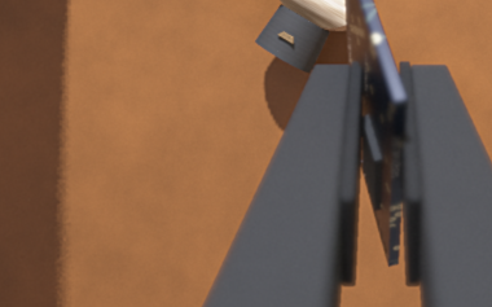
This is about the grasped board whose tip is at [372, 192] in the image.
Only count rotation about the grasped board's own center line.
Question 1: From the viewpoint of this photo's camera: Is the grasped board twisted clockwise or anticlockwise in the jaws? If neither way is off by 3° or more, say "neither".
Anticlockwise
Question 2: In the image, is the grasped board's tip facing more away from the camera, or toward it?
Away
